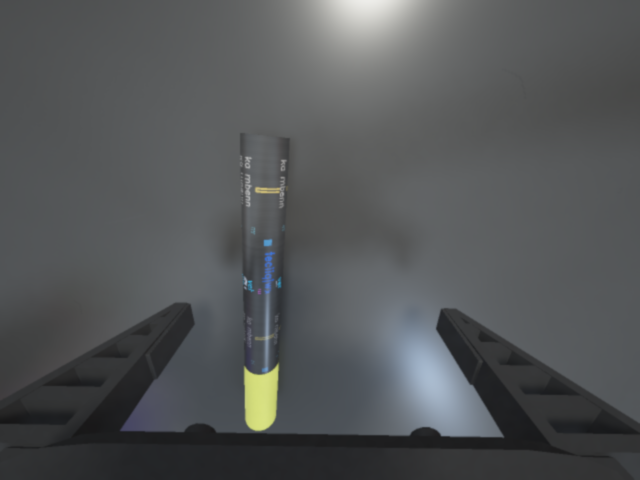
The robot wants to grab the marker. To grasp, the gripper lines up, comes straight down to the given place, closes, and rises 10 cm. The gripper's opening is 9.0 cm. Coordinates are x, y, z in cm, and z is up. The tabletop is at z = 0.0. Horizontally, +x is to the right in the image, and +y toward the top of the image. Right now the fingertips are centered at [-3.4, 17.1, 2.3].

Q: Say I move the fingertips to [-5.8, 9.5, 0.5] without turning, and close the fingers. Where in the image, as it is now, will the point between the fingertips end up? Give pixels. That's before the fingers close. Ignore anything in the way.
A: [273, 406]

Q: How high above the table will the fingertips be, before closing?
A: 0.5 cm

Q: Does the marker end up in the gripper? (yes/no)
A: yes

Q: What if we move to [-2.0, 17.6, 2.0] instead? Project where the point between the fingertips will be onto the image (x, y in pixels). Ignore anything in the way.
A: [354, 299]

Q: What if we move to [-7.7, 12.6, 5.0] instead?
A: [185, 479]

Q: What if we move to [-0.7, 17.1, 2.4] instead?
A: [389, 317]
